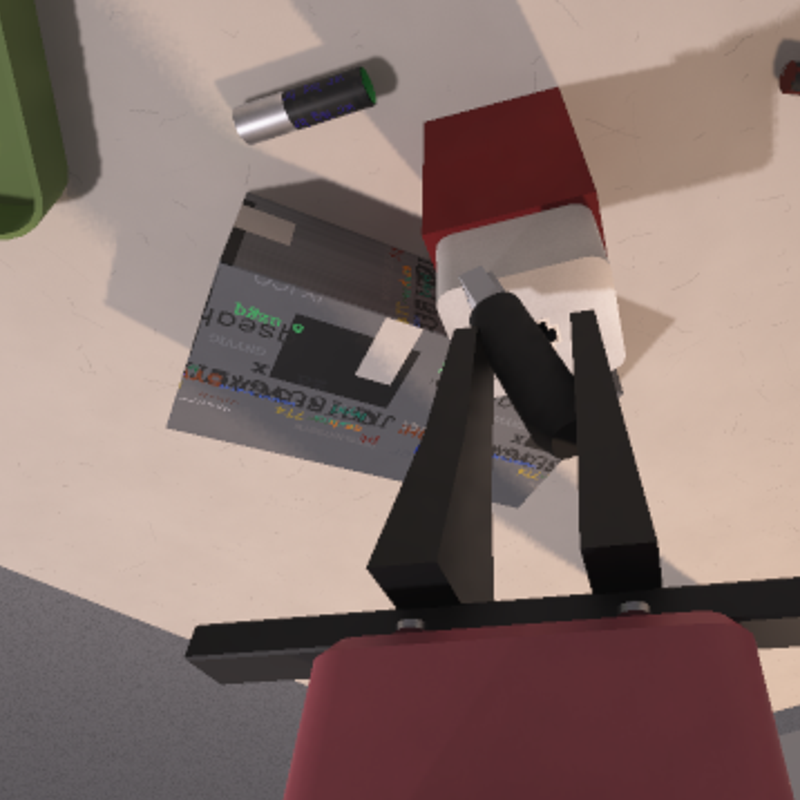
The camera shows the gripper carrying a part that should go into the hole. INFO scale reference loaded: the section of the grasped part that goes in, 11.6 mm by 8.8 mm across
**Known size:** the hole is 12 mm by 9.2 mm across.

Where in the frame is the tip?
(474, 285)

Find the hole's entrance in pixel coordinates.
(537, 338)

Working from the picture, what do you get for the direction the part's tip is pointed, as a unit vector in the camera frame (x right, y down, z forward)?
[-0.41, -0.62, 0.67]

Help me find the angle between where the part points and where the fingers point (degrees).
24.8°

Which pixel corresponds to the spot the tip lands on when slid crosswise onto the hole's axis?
(539, 345)

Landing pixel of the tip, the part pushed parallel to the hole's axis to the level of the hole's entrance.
(474, 277)

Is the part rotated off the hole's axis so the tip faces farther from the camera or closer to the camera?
Closer

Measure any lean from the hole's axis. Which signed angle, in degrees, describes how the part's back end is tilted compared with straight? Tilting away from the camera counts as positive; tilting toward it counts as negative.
+2.3°

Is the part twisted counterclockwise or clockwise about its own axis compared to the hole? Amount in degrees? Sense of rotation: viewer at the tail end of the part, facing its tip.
Clockwise, 1.2°

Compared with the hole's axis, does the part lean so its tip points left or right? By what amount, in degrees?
Left, 18.6°

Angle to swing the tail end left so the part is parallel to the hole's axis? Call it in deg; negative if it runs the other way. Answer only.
18.6

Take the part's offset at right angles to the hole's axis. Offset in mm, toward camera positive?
25 mm

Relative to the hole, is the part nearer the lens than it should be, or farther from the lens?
Nearer

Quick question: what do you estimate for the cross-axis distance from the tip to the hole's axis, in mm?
30 mm
